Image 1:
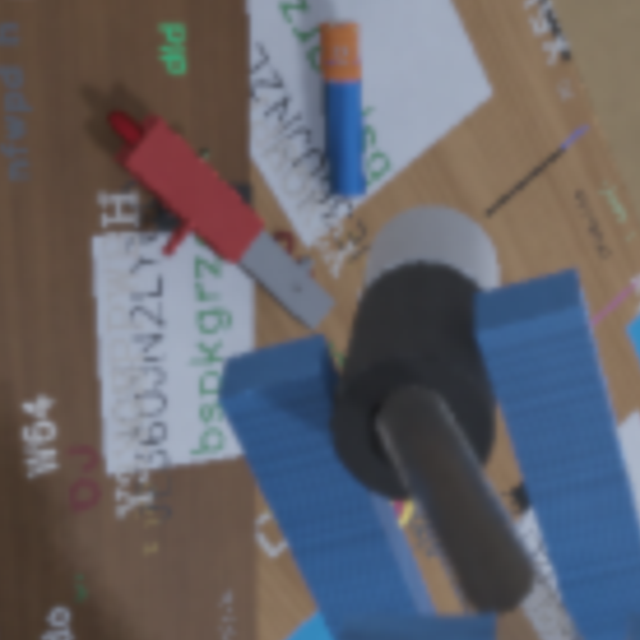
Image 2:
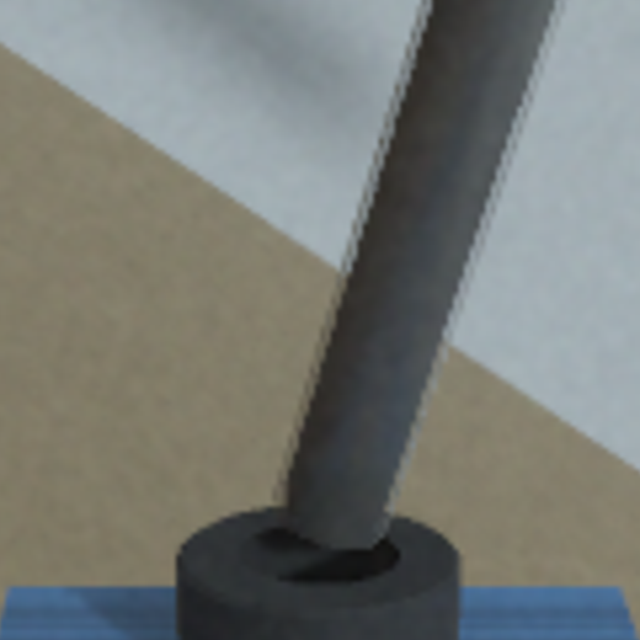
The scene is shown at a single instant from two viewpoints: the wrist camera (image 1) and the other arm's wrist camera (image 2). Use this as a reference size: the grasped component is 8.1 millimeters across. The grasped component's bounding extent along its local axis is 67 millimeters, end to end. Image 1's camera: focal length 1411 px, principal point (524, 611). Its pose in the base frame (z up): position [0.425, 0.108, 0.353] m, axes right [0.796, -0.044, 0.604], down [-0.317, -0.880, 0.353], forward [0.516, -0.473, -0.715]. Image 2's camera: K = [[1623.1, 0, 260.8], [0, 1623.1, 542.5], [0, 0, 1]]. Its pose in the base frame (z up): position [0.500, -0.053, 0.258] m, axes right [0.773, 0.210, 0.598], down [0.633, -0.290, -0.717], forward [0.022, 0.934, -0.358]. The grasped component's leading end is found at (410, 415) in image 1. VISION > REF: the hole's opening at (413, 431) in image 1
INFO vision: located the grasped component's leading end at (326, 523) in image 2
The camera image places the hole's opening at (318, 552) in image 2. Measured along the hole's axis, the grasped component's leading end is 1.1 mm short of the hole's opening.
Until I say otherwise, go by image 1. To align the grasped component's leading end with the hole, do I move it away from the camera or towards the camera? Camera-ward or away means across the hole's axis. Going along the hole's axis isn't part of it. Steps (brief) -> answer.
Image 1: leading end at (410, 415), hole at (413, 431)
Image 2: leading end at (326, 523), hole at (318, 552)
Let g be the gap along the axis, d the offset away from image 1's camera, and s the offset to the right in image 1
s ≈ -0.5 mm
In image 1 it looks -1.8 mm out along the axis: 0.44 g + 0.9 d = -1.8
In image 2 it looks 2.0 mm out along the axis: 0.92 g - 0.36 d - 0.14 s = 2.0
Solving: g = 1.1 mm, d = -2.5 mm
So: away

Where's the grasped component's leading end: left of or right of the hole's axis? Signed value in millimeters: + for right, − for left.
-0.5

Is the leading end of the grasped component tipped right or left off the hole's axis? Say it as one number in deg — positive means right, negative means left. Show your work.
Leading end at (410, 415)
30 mm back along its center line: (478, 544)
If it were straight, that would be at (393, 549)
The difference has a component of 83.8 px right
At about 10.39 px/mm, that's 83.8 / 10.39 = 8.1 mm
Its back end leans asin(8.1 / 30) = 16° that way, so its leading end points left
So: -16
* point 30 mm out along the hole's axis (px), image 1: (396, 566)
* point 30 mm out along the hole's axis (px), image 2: (325, 92)
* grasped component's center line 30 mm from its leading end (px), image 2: (464, 91)
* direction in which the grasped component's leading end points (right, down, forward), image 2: [-0.26, 0.86, 0.43]
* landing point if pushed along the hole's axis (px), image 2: (325, 538)
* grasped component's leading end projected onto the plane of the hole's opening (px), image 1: (411, 411)

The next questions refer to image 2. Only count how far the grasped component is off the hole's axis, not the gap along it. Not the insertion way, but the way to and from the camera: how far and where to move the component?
2.5 mm closer to the camera
